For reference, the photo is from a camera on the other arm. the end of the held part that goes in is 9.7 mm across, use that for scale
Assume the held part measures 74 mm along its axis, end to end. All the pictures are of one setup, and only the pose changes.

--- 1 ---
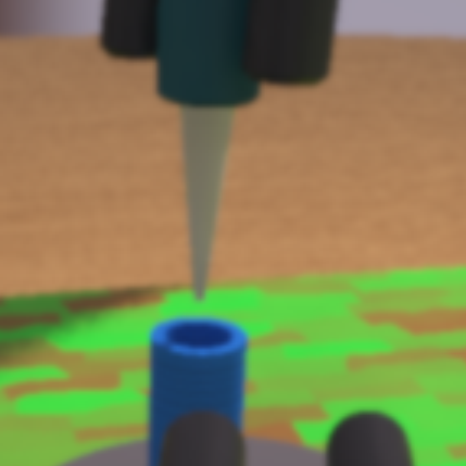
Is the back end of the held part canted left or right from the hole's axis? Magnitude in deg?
0°
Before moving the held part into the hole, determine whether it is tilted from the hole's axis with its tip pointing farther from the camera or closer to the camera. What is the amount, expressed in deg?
0°
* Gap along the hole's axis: 6.8 mm

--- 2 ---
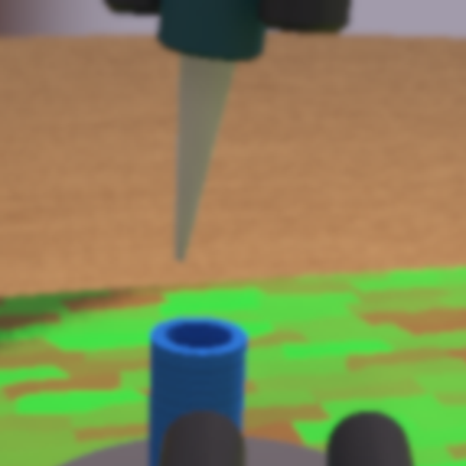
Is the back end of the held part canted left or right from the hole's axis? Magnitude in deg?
Right, 5°
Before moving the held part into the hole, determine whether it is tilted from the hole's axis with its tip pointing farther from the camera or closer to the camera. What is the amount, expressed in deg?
0°
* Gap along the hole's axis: 16.0 mm

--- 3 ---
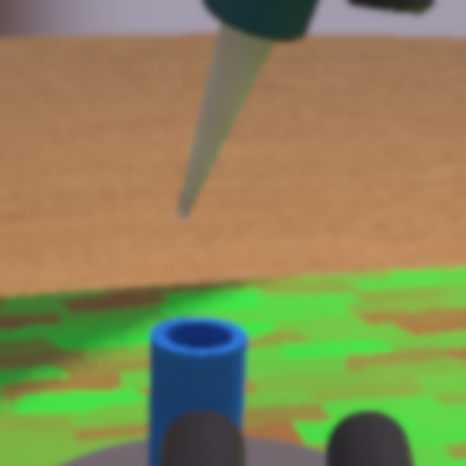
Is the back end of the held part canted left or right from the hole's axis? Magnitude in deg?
Right, 16°
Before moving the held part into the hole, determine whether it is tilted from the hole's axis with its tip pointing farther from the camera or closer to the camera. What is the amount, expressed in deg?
Farther, 9°
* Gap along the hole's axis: 23.7 mm

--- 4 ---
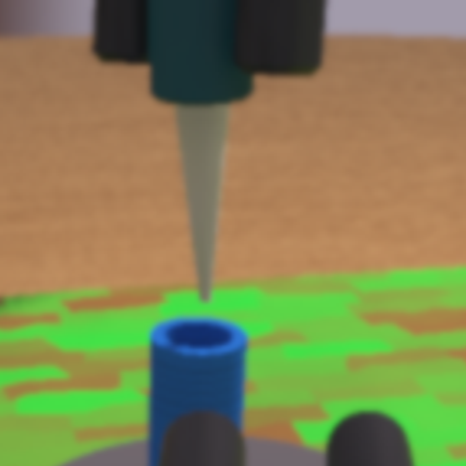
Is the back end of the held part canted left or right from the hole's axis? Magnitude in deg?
Left, 3°
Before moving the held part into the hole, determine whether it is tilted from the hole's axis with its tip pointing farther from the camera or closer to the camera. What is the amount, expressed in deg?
Closer, 2°
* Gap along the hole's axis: 7.0 mm

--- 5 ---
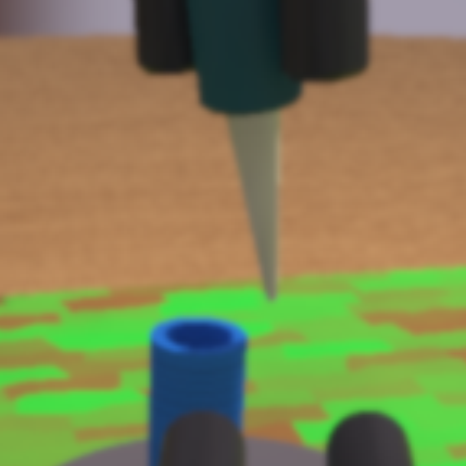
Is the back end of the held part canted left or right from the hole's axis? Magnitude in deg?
Left, 9°
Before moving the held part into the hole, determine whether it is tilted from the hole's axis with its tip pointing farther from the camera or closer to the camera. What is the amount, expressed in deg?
Farther, 3°
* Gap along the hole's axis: 7.0 mm

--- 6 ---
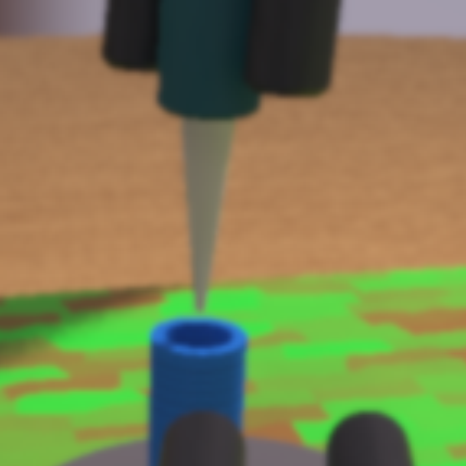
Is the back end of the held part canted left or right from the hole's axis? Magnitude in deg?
0°
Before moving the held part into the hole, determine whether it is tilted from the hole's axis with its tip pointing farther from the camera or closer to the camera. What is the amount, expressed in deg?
0°
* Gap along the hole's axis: 4.8 mm

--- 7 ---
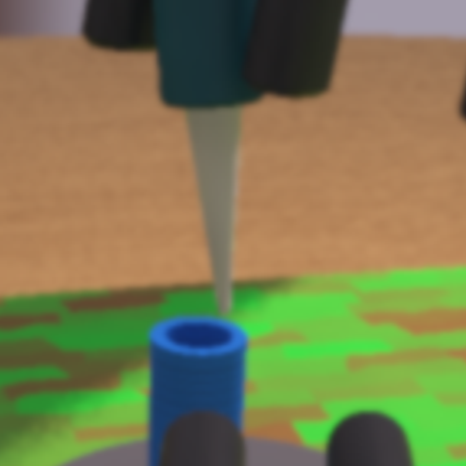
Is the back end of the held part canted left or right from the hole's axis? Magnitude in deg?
Left, 6°
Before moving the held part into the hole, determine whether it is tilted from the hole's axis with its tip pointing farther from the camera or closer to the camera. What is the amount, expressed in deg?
Closer, 5°
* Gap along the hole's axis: 7.5 mm

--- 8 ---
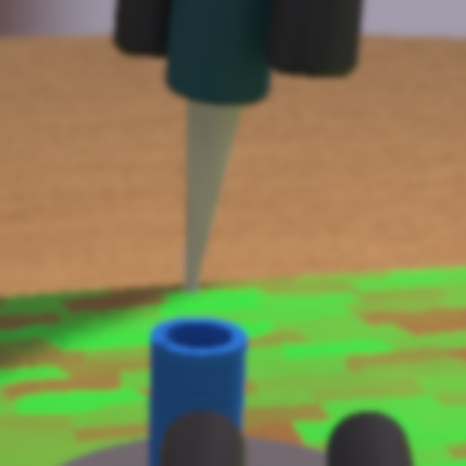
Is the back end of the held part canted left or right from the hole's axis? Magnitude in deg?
Right, 5°
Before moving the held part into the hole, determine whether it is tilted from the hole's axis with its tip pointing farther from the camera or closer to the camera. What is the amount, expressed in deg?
Farther, 3°
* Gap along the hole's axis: 8.6 mm
